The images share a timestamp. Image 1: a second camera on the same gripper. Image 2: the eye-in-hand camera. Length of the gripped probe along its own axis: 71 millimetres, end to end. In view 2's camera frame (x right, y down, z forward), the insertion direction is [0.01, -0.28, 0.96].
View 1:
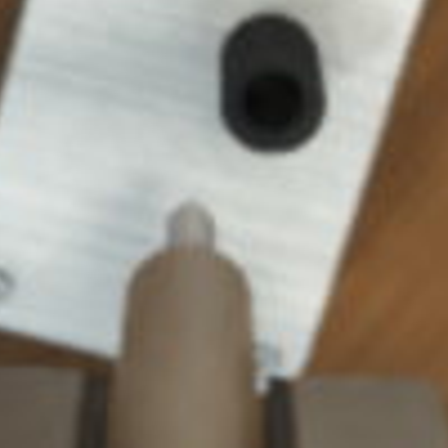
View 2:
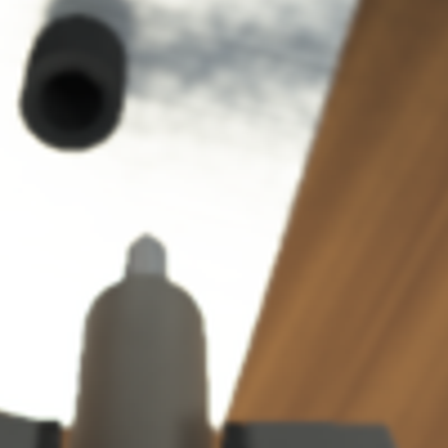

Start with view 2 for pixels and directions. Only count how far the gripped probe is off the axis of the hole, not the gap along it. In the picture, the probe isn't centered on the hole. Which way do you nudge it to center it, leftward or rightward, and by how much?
Leftward, 8.7 mm

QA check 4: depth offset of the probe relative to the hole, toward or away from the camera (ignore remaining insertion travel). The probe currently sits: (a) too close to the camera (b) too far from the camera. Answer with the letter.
b

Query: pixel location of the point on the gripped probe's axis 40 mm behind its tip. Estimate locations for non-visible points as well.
(142, 409)

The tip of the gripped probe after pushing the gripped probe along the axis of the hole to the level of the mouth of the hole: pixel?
(150, 120)

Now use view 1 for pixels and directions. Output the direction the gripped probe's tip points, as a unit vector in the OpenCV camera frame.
[0.01, -0.28, 0.96]

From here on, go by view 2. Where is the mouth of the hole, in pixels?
(70, 103)

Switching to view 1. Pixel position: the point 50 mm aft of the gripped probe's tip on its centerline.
(185, 440)

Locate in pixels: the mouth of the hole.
(273, 104)

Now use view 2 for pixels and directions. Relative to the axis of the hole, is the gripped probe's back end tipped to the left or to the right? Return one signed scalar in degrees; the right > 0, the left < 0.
0.0

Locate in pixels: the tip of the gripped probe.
(147, 232)

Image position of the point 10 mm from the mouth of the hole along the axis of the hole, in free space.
(66, 129)

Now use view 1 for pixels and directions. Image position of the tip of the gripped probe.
(191, 201)

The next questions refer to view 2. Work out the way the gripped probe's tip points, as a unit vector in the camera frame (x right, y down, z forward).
[0.01, -0.28, 0.96]

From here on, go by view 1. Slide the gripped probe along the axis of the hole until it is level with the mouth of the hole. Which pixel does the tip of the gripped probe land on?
(194, 87)

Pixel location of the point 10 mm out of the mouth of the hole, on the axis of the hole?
(275, 132)

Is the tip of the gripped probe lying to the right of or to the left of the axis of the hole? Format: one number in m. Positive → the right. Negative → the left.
-0.0085
